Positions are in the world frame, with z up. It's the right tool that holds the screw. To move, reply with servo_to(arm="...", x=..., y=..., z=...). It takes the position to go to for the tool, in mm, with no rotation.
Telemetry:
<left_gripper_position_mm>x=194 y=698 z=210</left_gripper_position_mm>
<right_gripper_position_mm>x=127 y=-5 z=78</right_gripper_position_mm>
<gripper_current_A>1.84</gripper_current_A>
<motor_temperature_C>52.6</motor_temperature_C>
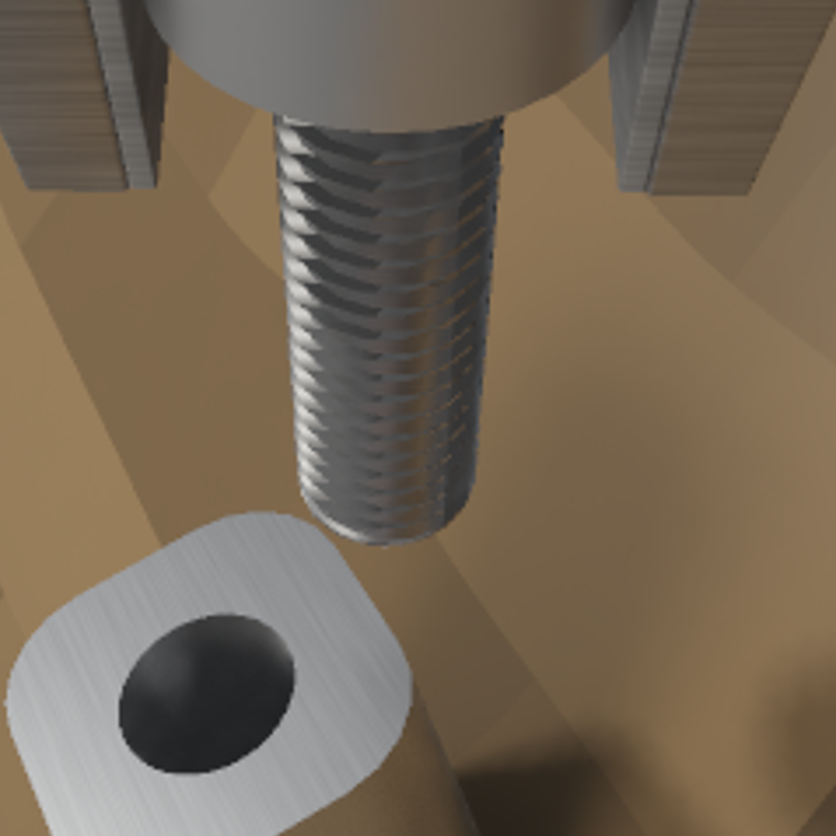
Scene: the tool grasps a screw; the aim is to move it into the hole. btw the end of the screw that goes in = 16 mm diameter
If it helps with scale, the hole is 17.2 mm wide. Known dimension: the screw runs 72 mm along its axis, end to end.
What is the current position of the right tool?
x=127 y=-5 z=78
